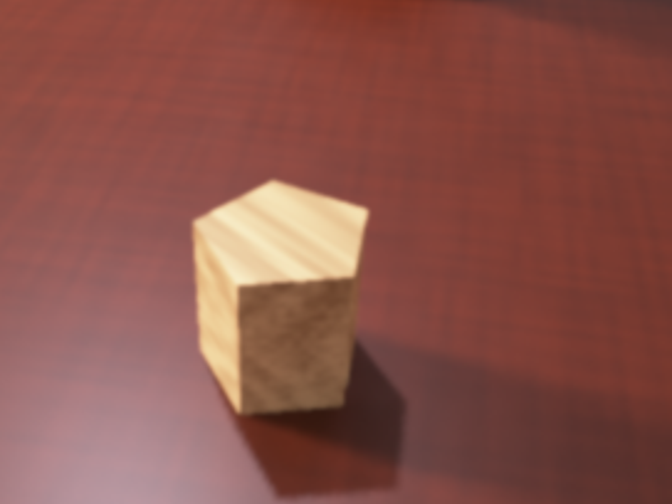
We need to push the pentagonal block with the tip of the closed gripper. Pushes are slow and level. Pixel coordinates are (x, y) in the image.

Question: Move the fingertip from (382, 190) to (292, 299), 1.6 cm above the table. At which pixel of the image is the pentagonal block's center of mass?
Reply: (283, 300)

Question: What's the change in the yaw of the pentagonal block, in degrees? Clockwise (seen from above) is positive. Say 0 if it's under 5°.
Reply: 0
